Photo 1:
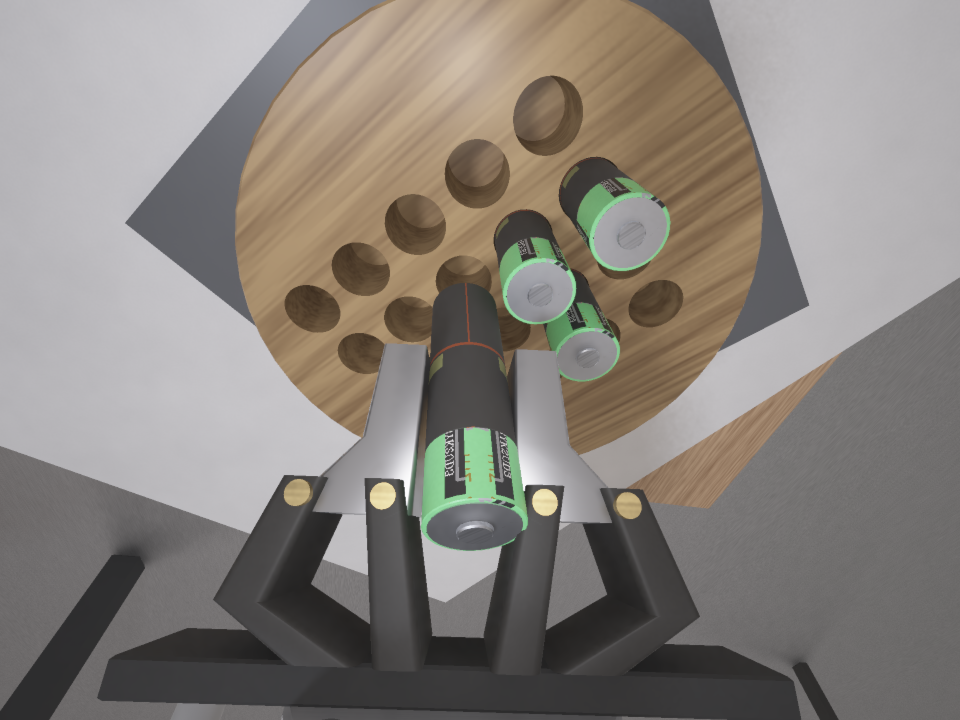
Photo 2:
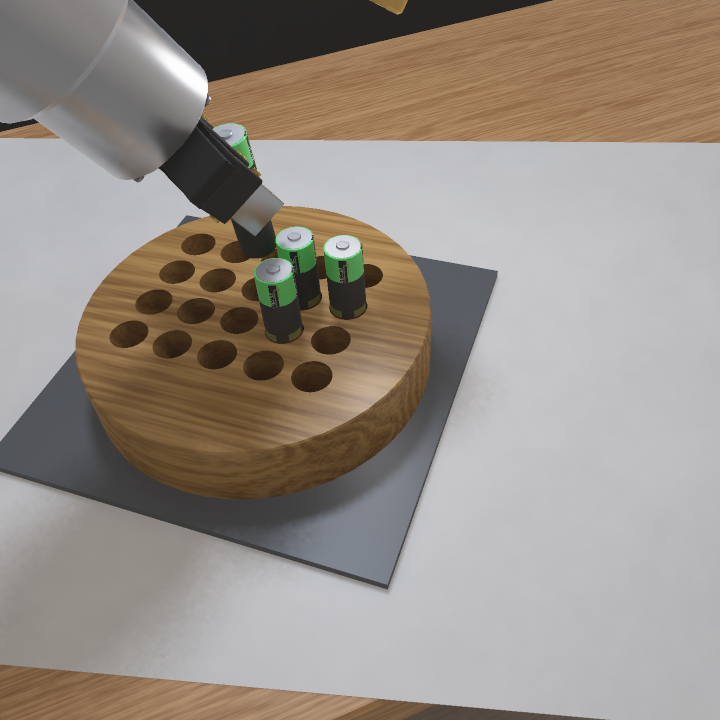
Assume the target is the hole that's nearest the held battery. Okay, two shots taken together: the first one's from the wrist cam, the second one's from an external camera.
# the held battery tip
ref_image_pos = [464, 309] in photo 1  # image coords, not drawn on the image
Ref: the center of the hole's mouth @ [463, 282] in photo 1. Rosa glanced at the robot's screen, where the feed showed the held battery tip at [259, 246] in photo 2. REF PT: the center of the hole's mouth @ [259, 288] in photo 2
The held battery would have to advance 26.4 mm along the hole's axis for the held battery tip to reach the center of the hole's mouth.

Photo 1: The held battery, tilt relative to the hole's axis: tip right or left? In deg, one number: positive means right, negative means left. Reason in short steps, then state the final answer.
Tip at [464, 309]
50 mm back along its center line: [471, 455]
If it were straight, that would be at [462, 438]
The difference has a component of 9.0 px right
At about 5.17 px/mm, that's 9.0 / 5.17 = 1.7 mm
Its rear end leans asin(1.7 / 50) = 2° that way, so its tip points left
So: -2
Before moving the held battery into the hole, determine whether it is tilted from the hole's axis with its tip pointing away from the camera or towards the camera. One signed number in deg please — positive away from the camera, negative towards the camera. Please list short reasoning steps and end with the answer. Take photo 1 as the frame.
Tip at [464, 309]
50 mm back along its center line: [471, 455]
If it were straight, that would be at [462, 438]
The difference has a component of 17.3 px away from the camera
At about 3.56 px/mm, that's 17.3 / 3.56 = 4.9 mm
Its rear end leans asin(4.9 / 50) = 6° that way, so its tip points towards the camera
So: -6
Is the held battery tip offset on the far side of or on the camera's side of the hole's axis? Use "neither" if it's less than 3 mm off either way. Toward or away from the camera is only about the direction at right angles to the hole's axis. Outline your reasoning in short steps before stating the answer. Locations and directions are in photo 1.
Photo 1: tip at [464, 309], hole at [463, 282]
Photo 2: tip at [259, 246], hole at [259, 288]
Let g be the gap along the axis, d the offset away from photo 1's camera, and s the offset to the right in photo 1
s ≈ 0.4 mm
In photo 1 it looks 7.8 mm out along the axis: 0.43 g + 0.9 d = 7.8
In photo 2 it looks 20.6 mm out along the axis: 0.76 g - 0.21 d - 0.62 s = 20.6
Solving: g = 26.3 mm, d = -3.9 mm
So: camera's side
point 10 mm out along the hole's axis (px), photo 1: [463, 295]
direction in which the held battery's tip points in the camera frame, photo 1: [-0.05, -0.66, 0.75]
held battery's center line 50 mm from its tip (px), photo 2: [234, 163]
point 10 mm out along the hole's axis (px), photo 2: [256, 273]
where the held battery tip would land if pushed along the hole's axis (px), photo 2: [266, 286]
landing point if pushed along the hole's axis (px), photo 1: [465, 271]
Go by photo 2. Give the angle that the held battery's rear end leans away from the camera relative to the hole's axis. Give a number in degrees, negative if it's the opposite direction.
-4
